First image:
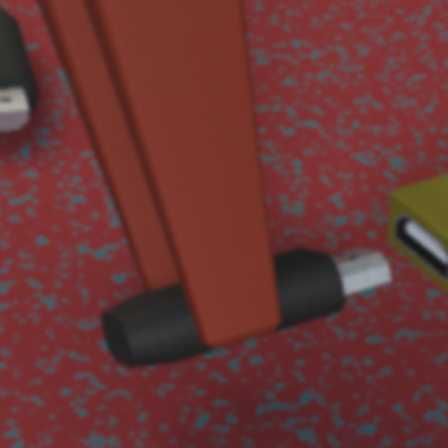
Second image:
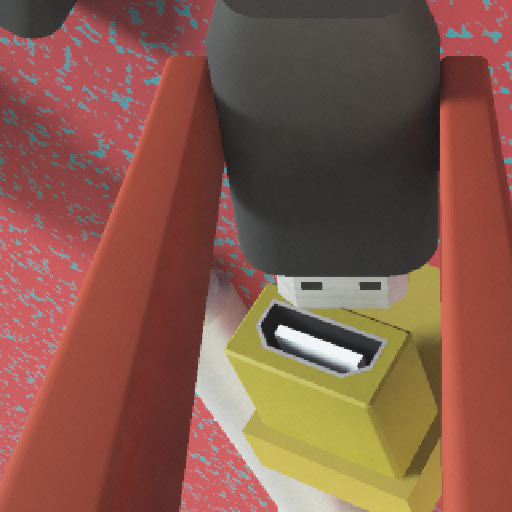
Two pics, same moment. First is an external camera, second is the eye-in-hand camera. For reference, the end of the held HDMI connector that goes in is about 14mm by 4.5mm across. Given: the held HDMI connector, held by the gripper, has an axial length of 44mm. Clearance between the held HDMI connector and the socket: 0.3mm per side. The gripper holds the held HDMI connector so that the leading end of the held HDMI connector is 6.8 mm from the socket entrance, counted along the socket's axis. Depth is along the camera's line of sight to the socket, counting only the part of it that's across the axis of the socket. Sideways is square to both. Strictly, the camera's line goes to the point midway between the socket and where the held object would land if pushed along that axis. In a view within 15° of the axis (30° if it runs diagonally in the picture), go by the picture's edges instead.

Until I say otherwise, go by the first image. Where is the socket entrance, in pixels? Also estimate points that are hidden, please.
[422, 244]
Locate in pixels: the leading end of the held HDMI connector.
[373, 263]
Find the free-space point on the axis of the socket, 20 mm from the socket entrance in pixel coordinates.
[317, 277]
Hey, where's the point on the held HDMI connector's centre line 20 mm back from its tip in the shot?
[258, 297]
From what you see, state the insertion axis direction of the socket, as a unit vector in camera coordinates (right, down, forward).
[0.83, -0.23, 0.50]
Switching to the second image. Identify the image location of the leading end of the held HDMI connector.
[343, 291]
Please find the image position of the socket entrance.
[316, 340]
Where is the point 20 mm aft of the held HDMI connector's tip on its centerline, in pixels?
[333, 171]
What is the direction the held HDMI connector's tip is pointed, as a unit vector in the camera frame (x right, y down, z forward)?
[0.00, 0.71, 0.71]
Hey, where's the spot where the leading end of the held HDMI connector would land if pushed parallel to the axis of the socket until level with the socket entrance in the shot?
[357, 326]
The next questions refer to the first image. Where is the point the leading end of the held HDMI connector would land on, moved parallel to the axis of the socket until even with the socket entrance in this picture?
[408, 251]
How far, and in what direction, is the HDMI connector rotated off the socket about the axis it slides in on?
27.6 degrees counterclockwise
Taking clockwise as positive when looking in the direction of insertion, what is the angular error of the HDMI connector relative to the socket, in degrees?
-27.6°
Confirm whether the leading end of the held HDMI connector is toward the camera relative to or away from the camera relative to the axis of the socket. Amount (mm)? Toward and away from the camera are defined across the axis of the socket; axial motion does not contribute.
Away, 4.9 mm
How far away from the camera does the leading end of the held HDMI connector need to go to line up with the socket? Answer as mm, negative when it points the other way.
-4.9
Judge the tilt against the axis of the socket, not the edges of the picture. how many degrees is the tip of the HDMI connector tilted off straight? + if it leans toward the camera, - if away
+10.4°
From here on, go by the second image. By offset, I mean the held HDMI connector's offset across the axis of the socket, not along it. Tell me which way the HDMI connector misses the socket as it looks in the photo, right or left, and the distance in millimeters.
Right, 4.9 millimeters
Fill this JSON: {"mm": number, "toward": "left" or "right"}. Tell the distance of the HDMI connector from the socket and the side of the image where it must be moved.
{"mm": 4.9, "toward": "left"}
